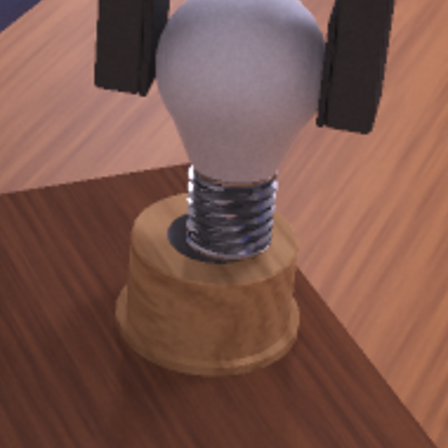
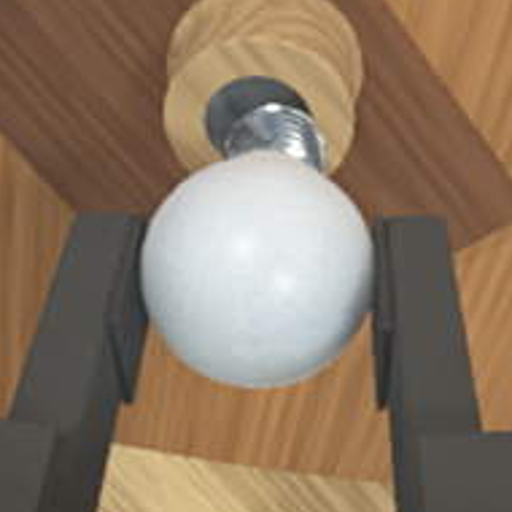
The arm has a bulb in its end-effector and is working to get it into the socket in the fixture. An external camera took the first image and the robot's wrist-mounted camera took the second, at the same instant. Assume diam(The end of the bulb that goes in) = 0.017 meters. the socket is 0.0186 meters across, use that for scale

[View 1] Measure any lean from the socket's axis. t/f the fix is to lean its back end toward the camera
true
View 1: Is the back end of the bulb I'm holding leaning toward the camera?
No.
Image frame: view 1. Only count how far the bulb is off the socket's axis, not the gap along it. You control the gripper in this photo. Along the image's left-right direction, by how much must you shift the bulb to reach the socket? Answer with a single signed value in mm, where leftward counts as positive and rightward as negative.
+3 mm
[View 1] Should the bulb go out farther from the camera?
Yes
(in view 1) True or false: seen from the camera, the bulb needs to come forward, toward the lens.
False
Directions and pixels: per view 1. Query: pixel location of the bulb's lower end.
(228, 241)
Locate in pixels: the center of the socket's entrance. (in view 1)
(215, 236)
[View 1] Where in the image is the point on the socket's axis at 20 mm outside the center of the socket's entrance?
(222, 148)
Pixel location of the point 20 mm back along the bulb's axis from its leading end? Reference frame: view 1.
(235, 147)
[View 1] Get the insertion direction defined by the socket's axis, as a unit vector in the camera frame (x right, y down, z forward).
[-0.10, 0.85, 0.52]
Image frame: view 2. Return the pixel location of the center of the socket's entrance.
(258, 123)
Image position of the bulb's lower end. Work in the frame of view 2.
(276, 147)
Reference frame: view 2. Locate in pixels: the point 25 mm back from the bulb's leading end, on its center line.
(264, 226)
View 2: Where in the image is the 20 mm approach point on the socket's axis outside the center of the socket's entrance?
(250, 192)
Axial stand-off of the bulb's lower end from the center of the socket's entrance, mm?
2 mm
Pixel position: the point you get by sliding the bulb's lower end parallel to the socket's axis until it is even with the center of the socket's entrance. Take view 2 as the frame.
(277, 141)
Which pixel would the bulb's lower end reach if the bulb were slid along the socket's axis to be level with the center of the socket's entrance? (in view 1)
(227, 248)
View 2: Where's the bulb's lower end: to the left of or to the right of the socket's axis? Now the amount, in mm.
4 mm right
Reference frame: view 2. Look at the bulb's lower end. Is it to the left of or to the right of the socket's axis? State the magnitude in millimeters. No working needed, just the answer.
4 mm right
